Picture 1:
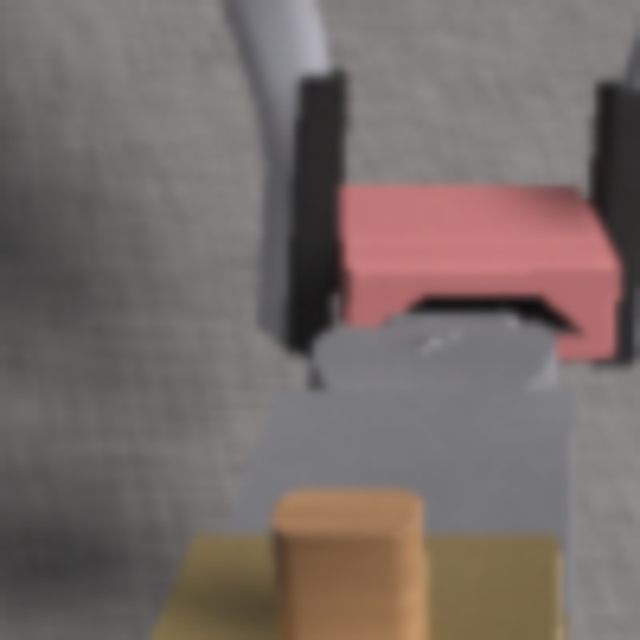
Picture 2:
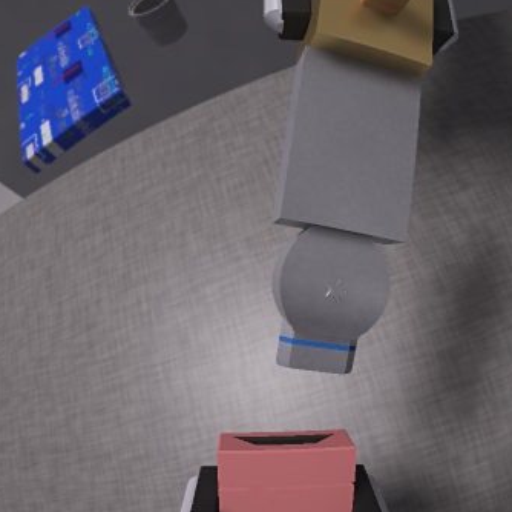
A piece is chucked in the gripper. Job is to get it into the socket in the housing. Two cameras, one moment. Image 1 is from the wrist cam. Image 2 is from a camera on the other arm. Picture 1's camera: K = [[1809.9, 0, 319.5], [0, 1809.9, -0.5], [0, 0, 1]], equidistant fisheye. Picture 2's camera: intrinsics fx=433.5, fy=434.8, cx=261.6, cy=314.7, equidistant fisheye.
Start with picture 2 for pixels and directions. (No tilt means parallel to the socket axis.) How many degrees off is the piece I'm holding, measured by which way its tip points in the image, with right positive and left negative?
-9°
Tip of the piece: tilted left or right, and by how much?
Left by 9°
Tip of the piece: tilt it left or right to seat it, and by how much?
Right by 9°
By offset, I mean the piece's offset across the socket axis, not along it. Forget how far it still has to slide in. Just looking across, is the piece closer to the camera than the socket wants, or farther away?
closer
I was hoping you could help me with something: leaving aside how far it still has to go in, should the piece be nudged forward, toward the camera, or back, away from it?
back
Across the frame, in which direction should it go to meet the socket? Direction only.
left
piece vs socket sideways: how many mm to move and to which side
5.0 mm, left
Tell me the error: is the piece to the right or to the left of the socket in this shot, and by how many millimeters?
To the right, 5.0 millimeters
